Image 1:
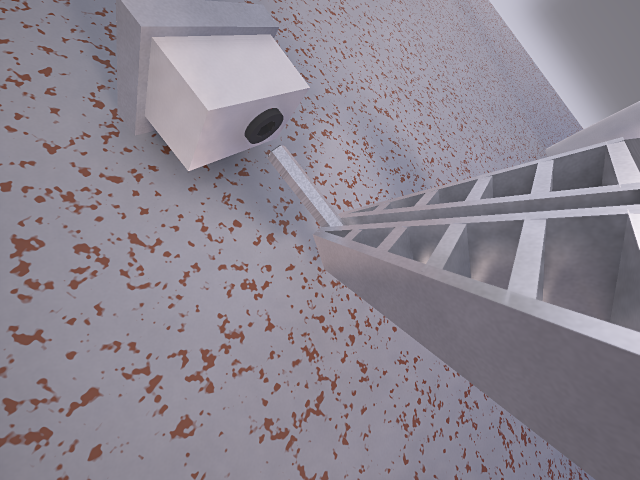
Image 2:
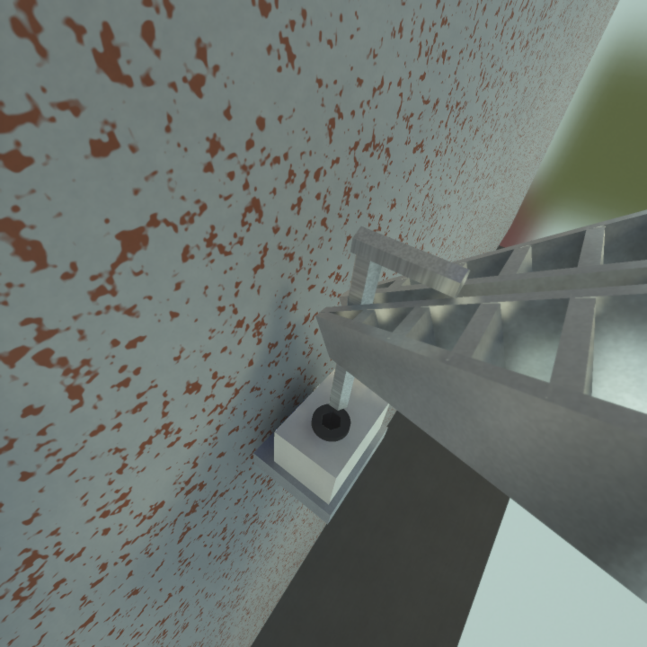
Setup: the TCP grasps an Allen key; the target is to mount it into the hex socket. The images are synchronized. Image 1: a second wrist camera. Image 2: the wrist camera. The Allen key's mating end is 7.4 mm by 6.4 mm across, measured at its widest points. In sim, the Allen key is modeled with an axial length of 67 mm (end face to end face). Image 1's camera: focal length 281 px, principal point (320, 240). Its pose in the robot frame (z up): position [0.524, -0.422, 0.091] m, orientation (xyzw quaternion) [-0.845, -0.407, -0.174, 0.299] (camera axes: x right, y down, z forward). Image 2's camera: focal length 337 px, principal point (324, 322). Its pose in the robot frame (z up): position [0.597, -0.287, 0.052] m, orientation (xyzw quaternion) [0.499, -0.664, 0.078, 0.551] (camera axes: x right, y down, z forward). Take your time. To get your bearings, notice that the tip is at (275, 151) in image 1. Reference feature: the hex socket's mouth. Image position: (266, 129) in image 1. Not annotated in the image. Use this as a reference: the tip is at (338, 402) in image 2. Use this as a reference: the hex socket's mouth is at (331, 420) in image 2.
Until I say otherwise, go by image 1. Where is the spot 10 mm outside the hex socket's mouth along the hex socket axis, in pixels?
(284, 153)
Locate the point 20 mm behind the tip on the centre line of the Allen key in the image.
(312, 198)
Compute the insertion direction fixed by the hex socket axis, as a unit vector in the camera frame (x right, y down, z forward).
[-0.61, -0.79, -0.05]
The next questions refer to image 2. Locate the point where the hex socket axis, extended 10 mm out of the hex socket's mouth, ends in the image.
(334, 404)
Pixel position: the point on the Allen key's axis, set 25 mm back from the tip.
(348, 355)
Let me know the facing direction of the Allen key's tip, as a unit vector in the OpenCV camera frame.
[-0.10, 0.74, 0.66]
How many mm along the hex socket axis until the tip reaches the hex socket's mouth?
8 mm
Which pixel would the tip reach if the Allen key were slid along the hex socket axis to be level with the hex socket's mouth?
(335, 415)
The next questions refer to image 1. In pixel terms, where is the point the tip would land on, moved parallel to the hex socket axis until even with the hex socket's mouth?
(260, 131)
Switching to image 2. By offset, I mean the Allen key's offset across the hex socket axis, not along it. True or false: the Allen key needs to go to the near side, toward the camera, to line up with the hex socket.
True
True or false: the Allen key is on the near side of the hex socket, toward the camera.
False
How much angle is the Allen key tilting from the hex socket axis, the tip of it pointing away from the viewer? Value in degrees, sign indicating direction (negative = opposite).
+1
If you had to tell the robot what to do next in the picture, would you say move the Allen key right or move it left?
I'd say move it left.
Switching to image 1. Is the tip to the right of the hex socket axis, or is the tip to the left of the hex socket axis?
left
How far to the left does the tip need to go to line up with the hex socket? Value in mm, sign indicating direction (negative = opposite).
-2
